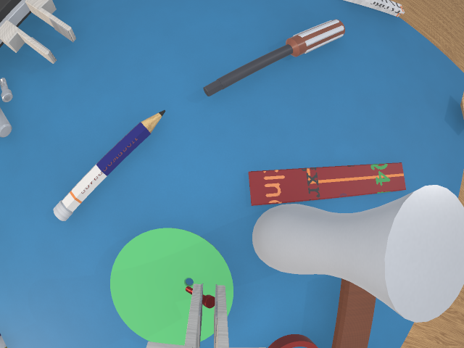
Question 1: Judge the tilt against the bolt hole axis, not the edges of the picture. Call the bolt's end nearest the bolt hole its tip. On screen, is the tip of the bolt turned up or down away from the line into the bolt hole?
up
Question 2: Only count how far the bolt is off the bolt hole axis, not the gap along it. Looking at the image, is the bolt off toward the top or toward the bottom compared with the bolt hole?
It's off toward the bottom of the image.
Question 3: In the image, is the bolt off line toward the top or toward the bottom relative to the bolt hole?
Toward the bottom
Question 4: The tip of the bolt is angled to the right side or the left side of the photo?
It is angled to the left side.
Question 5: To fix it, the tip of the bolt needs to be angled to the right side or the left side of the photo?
It needs to be angled to the right side.
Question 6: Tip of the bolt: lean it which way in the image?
Right
